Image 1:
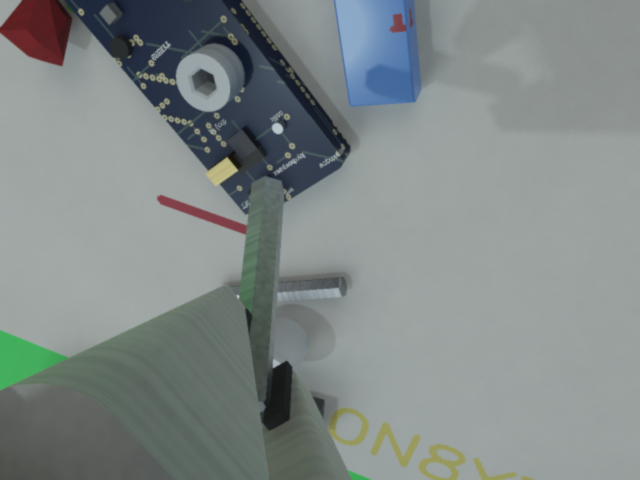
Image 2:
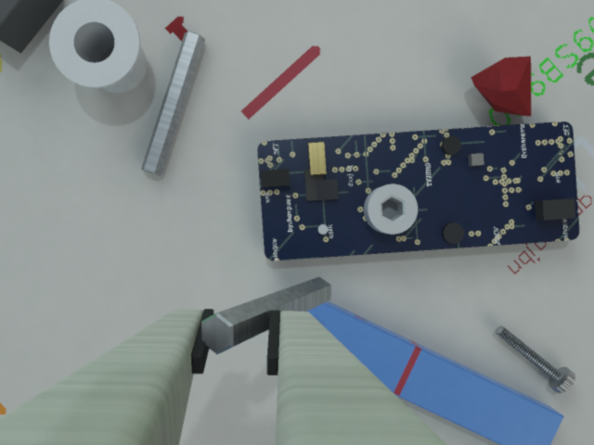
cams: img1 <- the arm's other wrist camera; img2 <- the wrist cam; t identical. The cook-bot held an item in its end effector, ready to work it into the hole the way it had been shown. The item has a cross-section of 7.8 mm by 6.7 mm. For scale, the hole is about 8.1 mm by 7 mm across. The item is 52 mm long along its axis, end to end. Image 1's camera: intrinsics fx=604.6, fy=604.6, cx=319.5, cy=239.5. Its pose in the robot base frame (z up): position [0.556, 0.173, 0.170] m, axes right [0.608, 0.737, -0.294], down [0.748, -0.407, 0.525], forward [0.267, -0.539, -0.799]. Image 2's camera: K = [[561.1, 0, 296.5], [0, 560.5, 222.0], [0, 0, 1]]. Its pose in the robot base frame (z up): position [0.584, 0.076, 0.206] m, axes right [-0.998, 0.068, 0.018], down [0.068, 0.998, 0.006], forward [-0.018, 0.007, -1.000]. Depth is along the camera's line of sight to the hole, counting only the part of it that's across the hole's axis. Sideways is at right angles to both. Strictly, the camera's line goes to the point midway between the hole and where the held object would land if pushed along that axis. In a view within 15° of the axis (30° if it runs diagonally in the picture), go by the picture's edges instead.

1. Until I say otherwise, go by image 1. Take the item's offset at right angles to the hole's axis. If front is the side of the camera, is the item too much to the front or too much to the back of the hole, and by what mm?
Too much to the front, 18.5 mm.

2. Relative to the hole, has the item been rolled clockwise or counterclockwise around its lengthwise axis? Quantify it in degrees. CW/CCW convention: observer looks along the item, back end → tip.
5° clockwise

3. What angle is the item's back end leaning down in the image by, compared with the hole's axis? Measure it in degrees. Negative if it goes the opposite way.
24
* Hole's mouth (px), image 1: [202, 83]
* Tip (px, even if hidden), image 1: [268, 186]
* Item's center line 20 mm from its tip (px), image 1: [262, 257]
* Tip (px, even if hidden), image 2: [319, 290]
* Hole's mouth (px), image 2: [392, 209]
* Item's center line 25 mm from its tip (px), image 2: [279, 307]
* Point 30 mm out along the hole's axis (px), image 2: [413, 207]
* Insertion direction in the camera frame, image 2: [-0.02, -0.01, 1.00]
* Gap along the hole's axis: 37.2 mm
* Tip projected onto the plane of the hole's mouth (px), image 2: [313, 276]
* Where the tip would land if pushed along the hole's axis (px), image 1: [317, 125]
